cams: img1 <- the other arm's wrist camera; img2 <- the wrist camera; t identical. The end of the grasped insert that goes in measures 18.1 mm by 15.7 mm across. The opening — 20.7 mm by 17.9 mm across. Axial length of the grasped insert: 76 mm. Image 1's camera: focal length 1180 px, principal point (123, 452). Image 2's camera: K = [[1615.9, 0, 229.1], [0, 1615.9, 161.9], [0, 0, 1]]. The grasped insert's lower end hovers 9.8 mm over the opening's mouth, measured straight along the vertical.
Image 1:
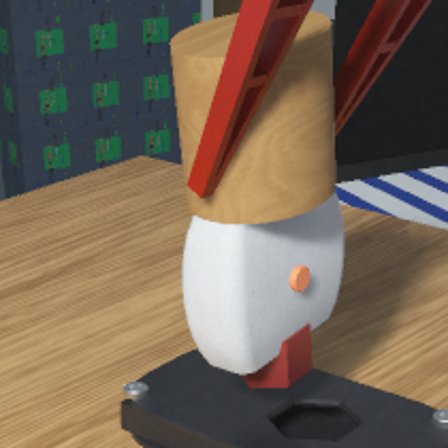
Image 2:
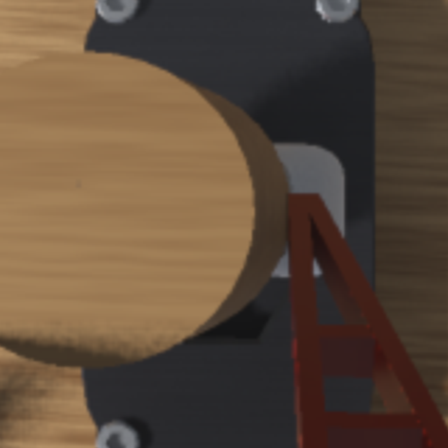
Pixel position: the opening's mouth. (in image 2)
(223, 277)

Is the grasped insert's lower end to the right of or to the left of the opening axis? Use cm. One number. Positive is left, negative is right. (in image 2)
0.19

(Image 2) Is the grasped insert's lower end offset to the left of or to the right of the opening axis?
Left

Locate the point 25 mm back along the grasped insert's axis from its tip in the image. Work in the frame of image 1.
(266, 271)

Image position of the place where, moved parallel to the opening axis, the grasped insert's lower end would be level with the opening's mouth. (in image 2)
(210, 206)

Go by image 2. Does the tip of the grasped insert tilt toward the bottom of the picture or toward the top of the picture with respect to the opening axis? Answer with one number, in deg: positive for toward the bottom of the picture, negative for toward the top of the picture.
1

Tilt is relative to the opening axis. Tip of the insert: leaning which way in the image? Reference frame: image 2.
Right

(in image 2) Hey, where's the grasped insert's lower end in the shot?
(207, 208)

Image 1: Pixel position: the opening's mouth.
(314, 418)

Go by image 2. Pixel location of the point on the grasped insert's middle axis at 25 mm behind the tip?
(176, 208)

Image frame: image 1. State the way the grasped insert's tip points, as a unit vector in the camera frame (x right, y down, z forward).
[0.13, 0.83, 0.55]

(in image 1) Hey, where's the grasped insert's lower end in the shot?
(272, 371)

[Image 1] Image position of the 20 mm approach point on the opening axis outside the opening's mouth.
(318, 339)

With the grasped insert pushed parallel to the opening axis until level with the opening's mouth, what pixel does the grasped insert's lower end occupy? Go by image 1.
(271, 408)

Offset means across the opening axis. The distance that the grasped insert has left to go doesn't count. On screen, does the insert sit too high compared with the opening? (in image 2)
Yes

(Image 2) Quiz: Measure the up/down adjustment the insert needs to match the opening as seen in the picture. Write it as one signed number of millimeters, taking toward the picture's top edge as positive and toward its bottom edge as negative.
-10.6 mm
